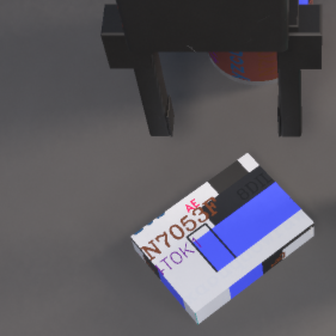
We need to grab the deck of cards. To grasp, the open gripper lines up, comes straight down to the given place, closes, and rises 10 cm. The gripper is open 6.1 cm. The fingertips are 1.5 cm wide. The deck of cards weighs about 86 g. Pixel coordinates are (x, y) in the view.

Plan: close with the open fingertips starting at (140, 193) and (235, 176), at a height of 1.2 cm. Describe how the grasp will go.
A finger hits the deck of cards on the way in.
